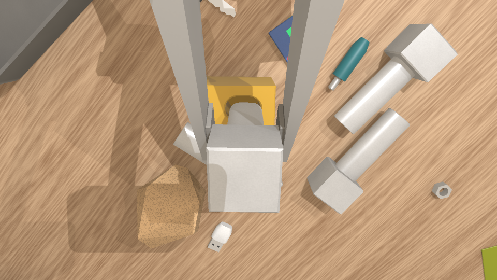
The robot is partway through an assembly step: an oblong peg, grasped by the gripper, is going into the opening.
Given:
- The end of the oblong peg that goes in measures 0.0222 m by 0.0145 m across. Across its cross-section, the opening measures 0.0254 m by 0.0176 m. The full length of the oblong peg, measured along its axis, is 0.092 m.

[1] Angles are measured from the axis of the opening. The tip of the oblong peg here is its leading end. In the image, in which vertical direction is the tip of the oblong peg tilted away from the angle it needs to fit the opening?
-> Up
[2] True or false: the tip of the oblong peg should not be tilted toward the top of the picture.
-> True
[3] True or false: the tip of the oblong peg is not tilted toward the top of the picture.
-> False
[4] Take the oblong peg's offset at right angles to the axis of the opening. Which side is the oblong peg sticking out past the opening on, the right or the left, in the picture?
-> right
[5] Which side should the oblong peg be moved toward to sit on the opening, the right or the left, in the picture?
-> left
